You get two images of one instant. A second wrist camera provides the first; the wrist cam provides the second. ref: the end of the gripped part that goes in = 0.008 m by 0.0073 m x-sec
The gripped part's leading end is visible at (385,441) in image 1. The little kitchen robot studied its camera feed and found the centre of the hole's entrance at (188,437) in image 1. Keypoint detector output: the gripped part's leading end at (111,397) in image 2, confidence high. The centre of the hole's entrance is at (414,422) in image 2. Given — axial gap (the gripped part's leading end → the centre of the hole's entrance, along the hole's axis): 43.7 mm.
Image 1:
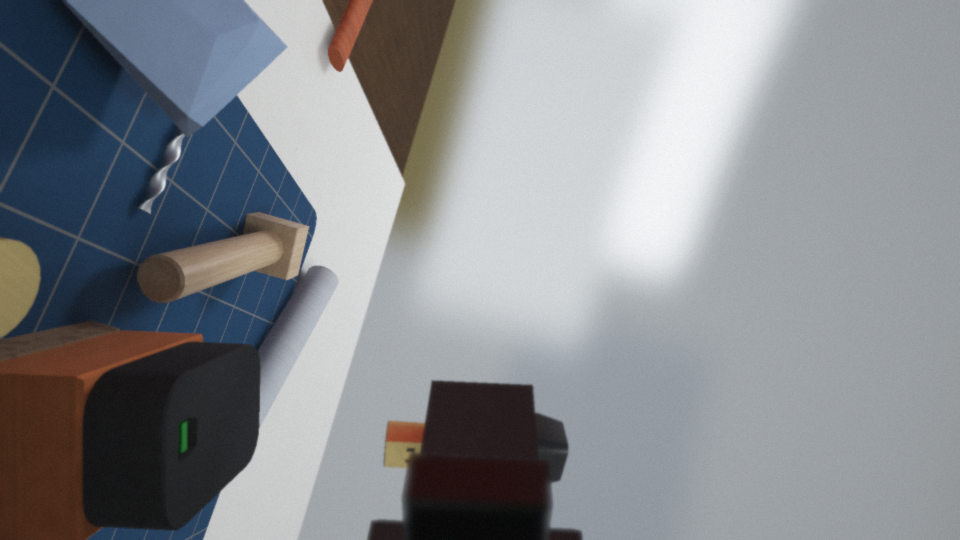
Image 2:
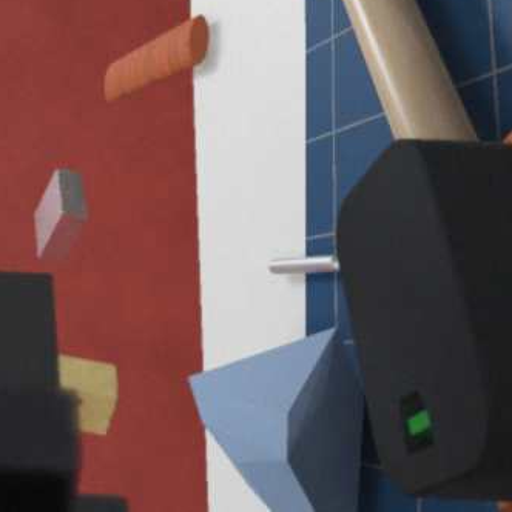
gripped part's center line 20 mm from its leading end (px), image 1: (474,446)
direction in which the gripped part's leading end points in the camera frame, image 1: [-0.99, -0.09, -0.11]
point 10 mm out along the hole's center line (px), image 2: (345,418)
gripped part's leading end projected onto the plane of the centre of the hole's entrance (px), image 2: (410,411)
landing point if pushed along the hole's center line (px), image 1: (191,432)
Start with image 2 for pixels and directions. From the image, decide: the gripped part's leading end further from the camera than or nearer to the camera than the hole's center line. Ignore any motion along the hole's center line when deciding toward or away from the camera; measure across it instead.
further
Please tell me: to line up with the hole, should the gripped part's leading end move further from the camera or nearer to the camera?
nearer
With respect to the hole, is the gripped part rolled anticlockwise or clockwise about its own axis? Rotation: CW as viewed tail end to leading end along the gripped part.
anticlockwise
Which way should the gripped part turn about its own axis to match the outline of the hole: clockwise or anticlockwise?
clockwise
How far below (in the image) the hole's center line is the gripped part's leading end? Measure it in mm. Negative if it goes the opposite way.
-1
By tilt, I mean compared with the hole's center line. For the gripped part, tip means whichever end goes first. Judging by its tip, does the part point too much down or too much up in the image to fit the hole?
down
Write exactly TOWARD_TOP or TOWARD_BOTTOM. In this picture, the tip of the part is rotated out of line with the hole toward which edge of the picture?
TOWARD_BOTTOM
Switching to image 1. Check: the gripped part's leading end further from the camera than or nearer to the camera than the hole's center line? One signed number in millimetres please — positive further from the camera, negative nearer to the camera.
1
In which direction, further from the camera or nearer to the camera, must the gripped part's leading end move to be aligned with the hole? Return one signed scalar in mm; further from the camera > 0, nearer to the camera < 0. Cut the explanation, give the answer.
-1
